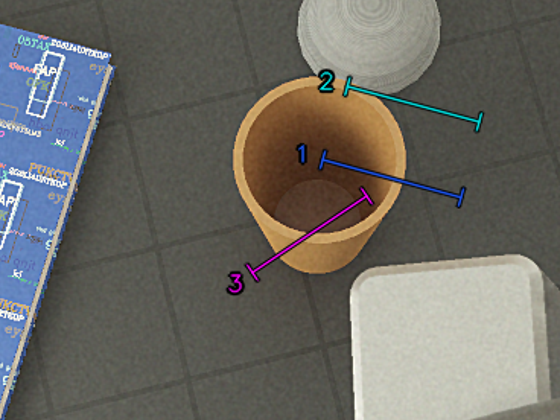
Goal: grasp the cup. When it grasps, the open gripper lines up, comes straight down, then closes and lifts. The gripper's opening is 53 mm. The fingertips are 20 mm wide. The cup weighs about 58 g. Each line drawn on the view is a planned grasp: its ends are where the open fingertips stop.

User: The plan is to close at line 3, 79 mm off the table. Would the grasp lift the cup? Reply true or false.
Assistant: false
